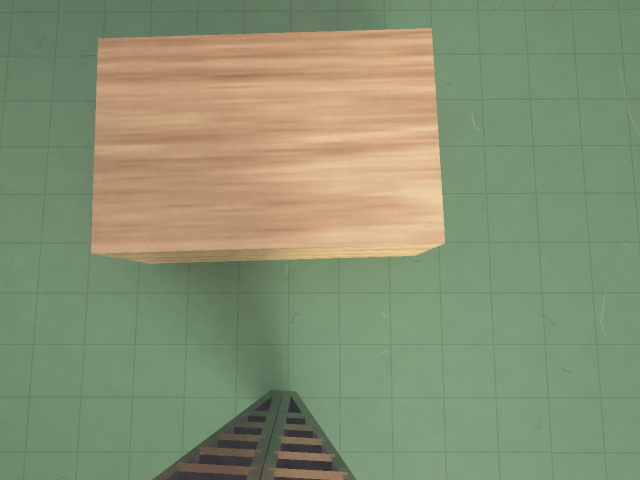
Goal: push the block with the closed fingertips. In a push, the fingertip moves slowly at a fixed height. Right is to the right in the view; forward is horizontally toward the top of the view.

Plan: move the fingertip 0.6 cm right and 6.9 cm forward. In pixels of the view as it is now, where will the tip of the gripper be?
[304, 180]

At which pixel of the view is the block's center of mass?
[274, 159]

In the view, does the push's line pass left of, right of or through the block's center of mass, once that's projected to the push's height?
Right of it

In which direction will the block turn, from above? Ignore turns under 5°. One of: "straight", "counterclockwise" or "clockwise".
counterclockwise
